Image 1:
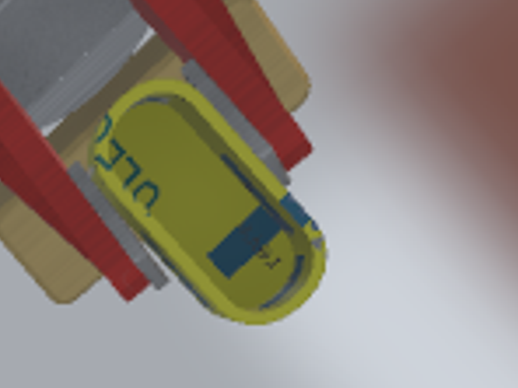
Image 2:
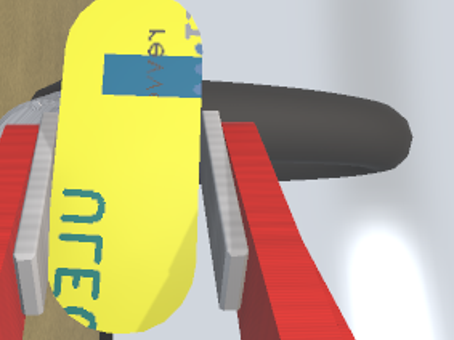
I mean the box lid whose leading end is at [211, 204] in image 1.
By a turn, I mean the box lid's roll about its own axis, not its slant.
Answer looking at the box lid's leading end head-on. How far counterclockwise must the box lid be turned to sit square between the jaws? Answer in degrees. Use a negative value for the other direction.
-4

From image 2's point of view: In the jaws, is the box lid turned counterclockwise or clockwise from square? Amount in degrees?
clockwise, 4 deg
